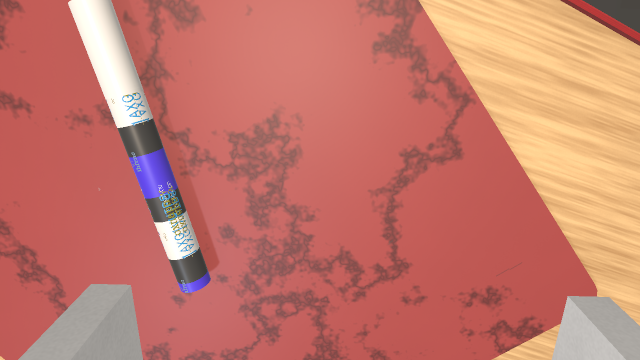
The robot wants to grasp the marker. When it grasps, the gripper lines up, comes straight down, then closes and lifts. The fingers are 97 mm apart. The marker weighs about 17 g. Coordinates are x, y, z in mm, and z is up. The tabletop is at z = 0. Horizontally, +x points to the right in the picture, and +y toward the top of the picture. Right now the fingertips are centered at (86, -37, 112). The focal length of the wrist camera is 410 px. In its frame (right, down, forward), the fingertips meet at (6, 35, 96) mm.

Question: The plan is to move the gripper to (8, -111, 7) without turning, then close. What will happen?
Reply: The fingers miss it, and close on air.
